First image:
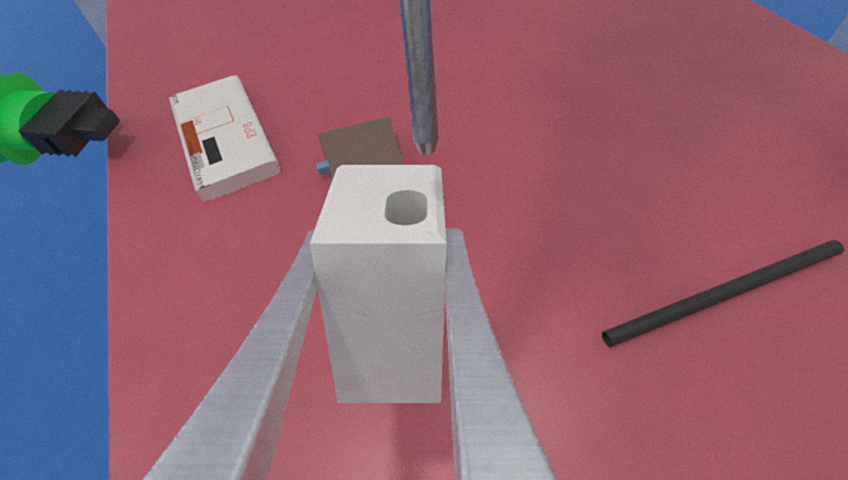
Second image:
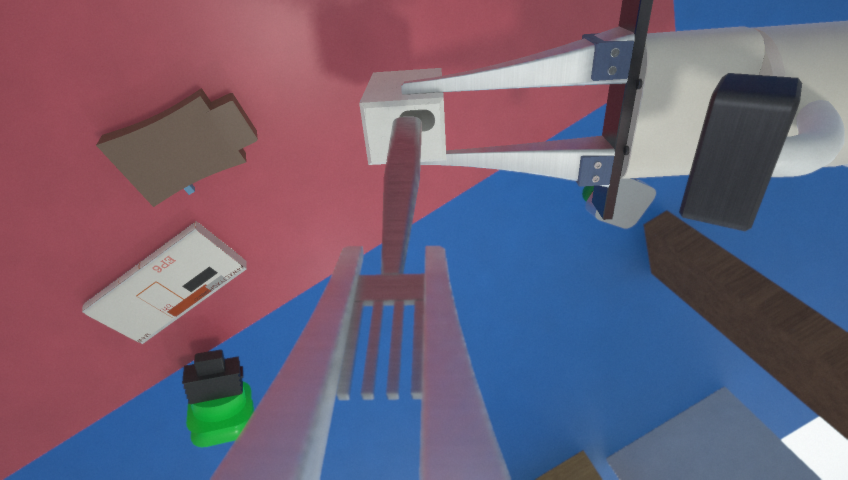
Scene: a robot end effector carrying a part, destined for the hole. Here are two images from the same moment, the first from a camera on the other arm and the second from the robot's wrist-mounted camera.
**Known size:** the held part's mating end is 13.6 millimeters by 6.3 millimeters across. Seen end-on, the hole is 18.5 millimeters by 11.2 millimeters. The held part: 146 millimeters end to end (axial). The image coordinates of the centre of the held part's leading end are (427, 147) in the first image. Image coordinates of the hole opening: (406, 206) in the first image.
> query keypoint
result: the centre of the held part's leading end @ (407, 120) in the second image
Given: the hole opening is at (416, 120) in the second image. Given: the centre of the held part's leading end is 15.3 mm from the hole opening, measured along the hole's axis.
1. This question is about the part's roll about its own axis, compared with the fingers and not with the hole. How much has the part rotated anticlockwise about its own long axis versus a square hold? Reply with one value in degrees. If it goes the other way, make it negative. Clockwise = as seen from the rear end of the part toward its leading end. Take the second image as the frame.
+2
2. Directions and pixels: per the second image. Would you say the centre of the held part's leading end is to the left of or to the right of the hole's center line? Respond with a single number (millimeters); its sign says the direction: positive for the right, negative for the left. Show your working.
Leading end at (407, 120), hole at (416, 120)
Gap along the axis ≈ 15.3 mm
Pushed straight in, it lands at (409, 110)
Its miss has a component of 8.9 px to the left
Scale that way ≈ 2.0 px/mm
Offset = 8.9 / 2.0 = 4.4 mm
=> -4.4
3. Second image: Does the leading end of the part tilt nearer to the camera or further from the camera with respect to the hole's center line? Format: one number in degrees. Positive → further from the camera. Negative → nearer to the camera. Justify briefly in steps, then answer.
If it were straight, the part would be seen about 19° from end-on
It's seen about 23° from end-on
Its rear end leans 23 - 19 = 4° further from the camera, so its leading end points nearer to the camera
=> -4
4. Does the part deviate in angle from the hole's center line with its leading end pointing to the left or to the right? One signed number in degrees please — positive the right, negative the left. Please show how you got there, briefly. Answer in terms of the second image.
Leading end at (407, 120)
50 mm back along its center line: (402, 173)
If it were straight, that would be at (401, 164)
The difference has a component of 1.7 px to the right
At about 2.65 px/mm, that's 1.7 / 2.65 = 0.6 mm
Its rear end leans asin(0.6 / 50) = 1° that way, so its leading end points to the left
=> -1
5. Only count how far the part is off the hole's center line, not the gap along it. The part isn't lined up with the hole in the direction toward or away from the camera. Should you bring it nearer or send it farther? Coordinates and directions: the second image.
Farther
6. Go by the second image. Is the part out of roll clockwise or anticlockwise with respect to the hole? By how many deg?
clockwise, 2°
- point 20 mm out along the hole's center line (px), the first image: (404, 135)
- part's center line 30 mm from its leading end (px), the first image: (416, 18)
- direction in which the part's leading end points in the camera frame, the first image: [0.08, 0.82, 0.57]
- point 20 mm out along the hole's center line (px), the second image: (415, 135)
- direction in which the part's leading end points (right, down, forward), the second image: [0.01, -0.61, 0.79]
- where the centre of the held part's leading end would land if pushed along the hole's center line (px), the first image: (427, 200)
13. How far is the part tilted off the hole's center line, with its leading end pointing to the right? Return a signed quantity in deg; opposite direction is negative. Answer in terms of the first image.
+5
